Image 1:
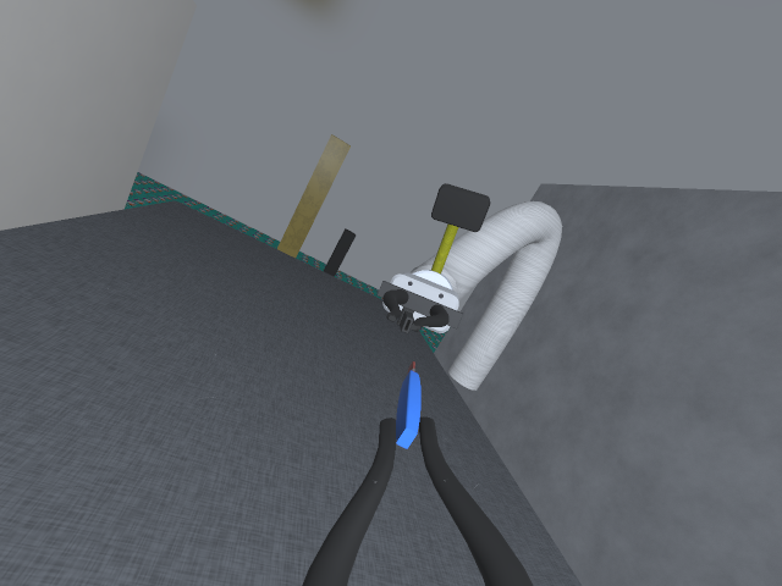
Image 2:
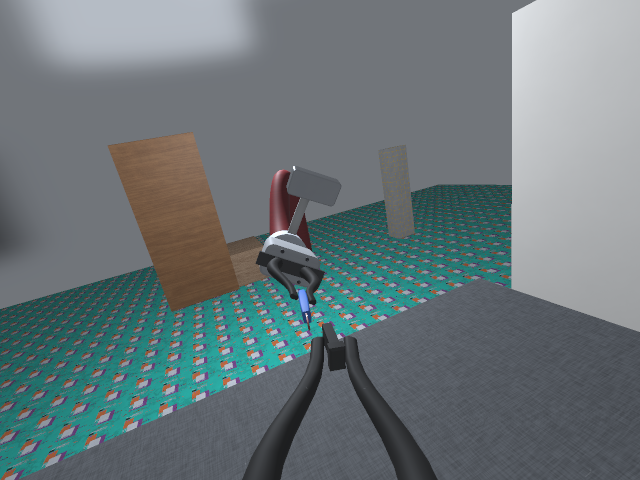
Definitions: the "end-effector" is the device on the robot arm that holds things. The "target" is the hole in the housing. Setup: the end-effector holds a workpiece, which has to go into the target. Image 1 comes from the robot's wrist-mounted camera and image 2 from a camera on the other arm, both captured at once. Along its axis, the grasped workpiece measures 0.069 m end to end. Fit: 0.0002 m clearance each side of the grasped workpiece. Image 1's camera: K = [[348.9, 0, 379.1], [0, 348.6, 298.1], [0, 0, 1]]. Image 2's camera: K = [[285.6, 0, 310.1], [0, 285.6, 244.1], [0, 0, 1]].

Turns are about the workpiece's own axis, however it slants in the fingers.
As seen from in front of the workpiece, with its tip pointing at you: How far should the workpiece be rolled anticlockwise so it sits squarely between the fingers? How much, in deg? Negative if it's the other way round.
-30
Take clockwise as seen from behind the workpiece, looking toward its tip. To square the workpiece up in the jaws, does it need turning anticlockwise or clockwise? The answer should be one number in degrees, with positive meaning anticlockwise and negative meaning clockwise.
30
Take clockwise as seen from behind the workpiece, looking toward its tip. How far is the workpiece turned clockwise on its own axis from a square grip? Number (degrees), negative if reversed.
30
